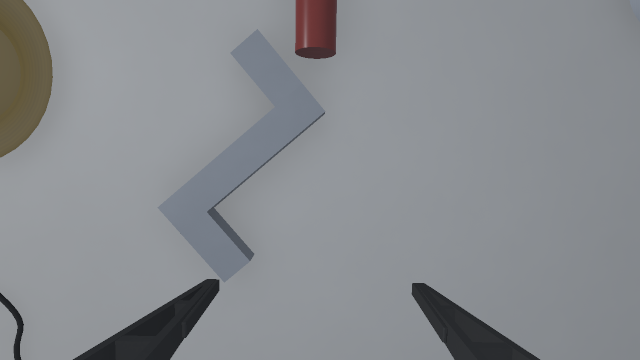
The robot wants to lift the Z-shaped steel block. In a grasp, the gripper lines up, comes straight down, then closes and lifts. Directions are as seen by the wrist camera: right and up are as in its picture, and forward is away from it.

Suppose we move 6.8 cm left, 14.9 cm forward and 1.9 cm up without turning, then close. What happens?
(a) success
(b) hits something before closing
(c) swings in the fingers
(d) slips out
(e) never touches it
b
